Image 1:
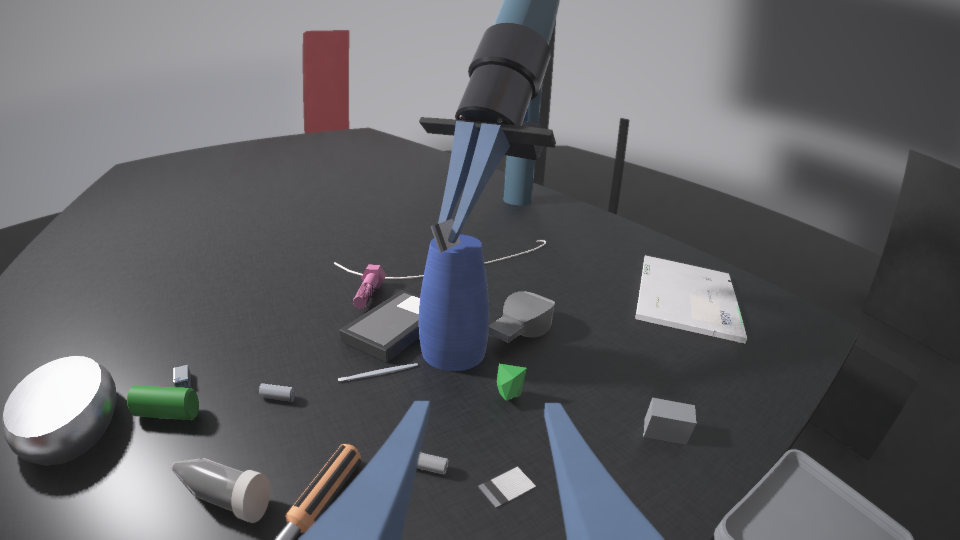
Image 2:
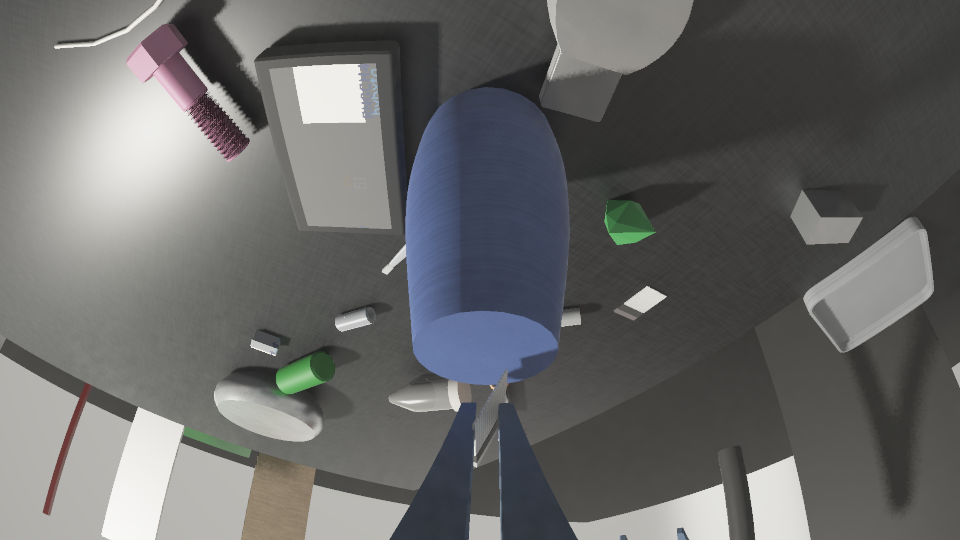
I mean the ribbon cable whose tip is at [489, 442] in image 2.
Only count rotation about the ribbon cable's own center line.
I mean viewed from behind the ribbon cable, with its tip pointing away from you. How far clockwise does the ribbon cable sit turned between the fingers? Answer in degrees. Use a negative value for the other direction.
26

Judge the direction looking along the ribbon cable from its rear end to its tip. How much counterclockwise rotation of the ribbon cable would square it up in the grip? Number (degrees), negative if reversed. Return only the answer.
26

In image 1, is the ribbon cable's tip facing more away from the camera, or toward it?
toward
